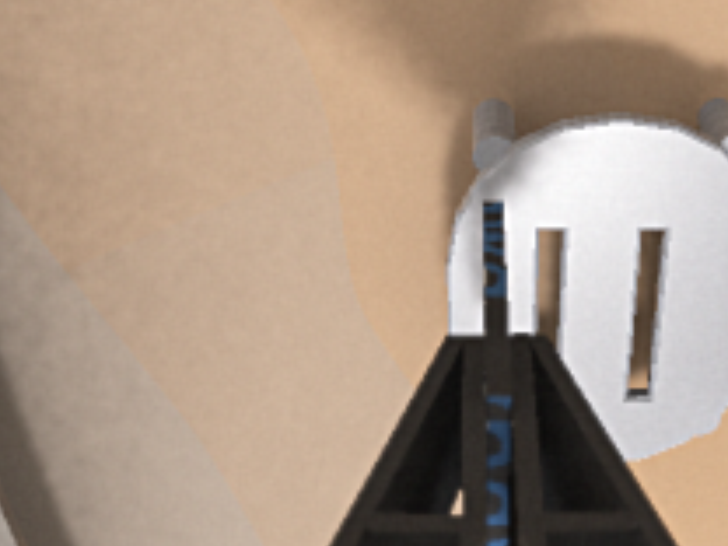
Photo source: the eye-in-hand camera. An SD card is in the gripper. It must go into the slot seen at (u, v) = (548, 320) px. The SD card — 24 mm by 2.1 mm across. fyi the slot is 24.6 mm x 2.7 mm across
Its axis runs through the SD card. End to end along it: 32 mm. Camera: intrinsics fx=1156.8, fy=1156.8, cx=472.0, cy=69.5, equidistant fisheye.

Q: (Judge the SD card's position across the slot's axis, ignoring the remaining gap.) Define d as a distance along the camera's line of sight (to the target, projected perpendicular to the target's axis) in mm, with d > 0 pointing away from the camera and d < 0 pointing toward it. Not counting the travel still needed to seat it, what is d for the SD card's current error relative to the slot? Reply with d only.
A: -11
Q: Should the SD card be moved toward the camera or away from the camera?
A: away from the camera
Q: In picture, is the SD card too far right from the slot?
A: No
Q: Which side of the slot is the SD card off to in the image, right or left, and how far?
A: Left, 6 mm
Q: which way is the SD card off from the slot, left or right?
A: left
